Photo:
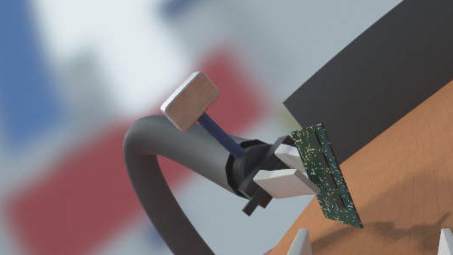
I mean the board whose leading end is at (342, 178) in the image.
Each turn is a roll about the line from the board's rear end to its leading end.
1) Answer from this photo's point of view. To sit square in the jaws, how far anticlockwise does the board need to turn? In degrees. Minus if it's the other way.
27
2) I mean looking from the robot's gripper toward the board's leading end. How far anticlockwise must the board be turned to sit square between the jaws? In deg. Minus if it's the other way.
-27
